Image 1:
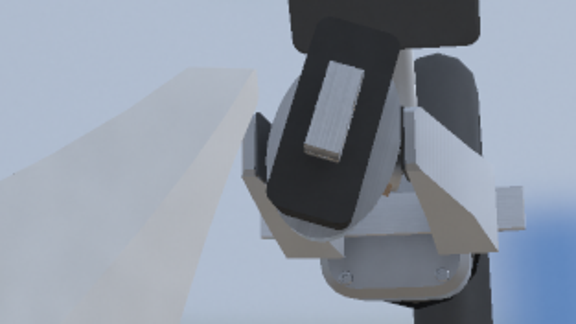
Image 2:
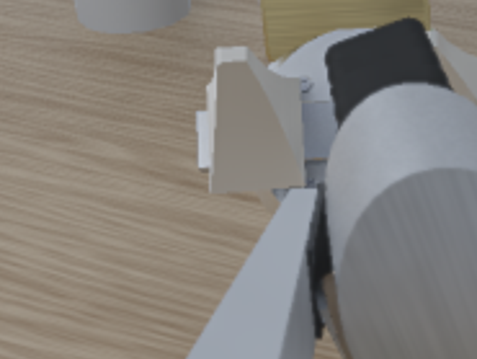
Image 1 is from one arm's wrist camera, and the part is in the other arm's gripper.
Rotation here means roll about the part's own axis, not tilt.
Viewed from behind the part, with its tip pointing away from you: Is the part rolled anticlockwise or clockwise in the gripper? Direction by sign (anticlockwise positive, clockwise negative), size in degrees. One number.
17

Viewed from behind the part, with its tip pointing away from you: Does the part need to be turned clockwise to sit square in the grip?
Yes
